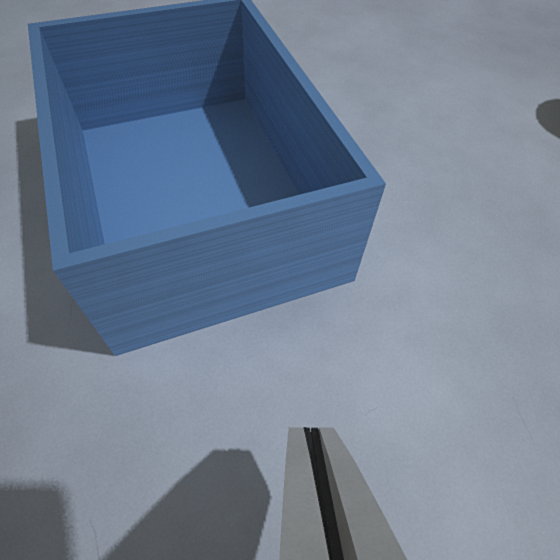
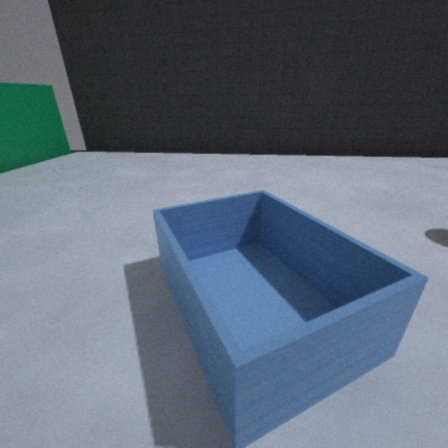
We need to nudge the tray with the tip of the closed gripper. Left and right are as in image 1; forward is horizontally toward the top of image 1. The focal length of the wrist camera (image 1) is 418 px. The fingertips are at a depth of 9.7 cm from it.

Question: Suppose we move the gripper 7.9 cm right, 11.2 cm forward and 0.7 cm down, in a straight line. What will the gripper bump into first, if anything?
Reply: Nothing
